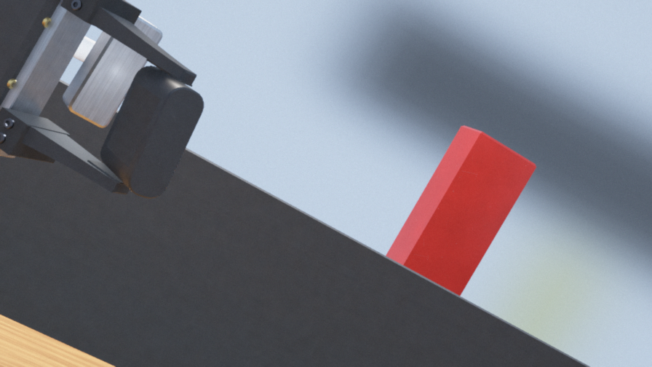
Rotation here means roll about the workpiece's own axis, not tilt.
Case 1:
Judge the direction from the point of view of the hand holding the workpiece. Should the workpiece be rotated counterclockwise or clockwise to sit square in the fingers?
counterclockwise
